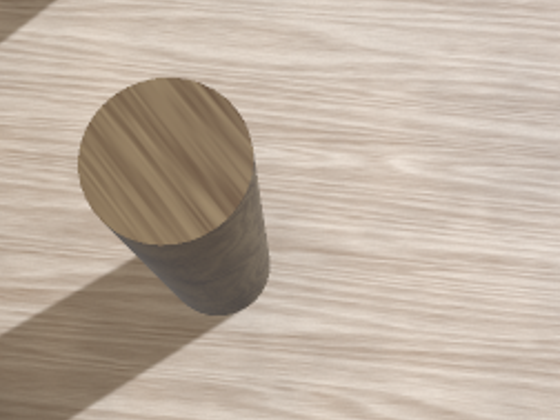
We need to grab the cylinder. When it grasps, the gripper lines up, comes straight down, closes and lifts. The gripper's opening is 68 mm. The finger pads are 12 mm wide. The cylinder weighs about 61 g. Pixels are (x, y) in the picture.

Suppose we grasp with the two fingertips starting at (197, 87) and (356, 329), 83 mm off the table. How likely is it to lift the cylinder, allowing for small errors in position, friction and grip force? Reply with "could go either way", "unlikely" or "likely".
unlikely
